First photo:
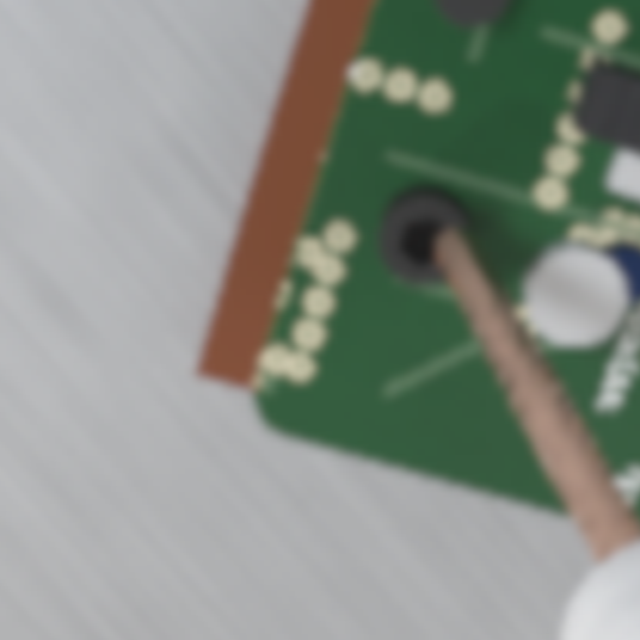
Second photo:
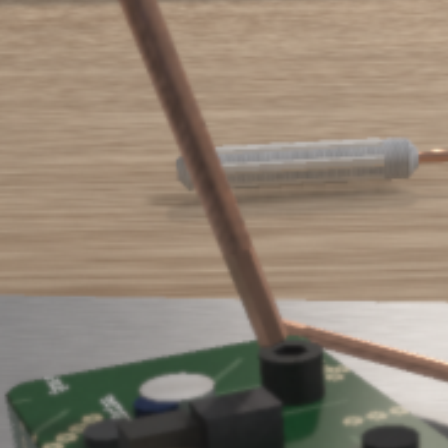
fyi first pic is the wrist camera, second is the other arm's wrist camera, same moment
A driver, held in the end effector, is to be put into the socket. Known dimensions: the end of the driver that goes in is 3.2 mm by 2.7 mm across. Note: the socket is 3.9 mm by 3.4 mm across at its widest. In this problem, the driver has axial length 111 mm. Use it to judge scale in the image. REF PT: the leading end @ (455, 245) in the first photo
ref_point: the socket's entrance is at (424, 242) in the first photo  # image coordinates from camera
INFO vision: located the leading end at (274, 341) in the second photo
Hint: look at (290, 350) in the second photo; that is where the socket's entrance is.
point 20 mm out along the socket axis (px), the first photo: (421, 318)
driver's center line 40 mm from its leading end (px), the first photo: (619, 543)
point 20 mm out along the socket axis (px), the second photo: (277, 151)
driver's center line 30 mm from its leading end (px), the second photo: (154, 43)
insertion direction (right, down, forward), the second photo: [0.02, 0.90, 0.43]
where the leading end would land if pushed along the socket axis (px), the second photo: (275, 356)
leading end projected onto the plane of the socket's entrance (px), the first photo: (455, 239)
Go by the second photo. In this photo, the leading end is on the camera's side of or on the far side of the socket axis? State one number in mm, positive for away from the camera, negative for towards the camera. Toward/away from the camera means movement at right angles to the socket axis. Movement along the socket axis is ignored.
-1.5
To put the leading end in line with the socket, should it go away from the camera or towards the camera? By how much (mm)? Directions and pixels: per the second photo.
away, 1.5 mm
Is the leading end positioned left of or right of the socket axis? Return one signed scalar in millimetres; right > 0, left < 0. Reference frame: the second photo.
-1.6
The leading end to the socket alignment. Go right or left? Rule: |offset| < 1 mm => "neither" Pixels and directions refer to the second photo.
right
